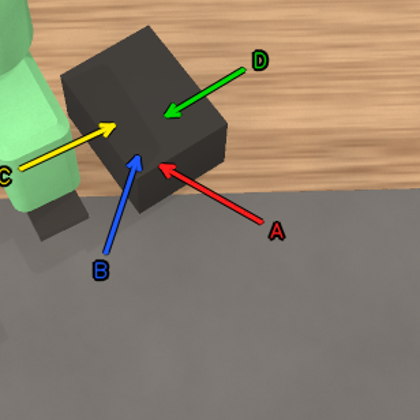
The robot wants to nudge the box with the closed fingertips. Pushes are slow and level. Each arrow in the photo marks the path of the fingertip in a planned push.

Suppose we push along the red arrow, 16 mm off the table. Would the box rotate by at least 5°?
Yes.
